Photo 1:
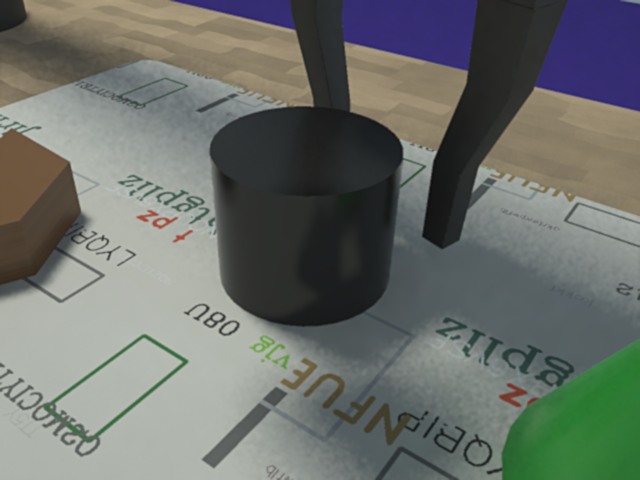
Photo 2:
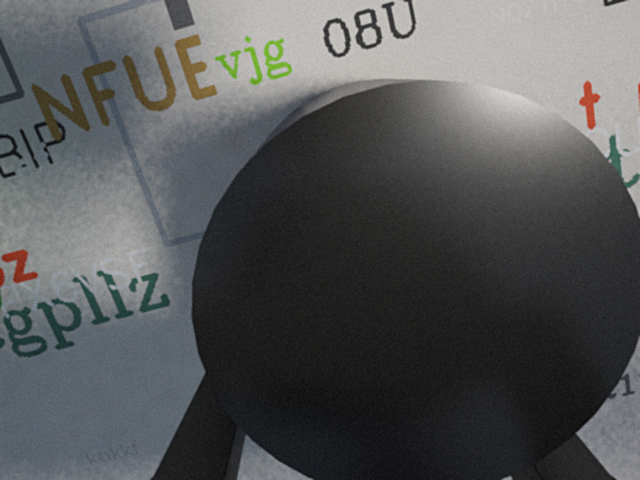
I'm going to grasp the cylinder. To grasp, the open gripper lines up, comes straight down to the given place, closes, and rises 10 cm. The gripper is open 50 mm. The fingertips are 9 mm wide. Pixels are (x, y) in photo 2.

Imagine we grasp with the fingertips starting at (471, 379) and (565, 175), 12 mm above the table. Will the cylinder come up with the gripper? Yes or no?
No
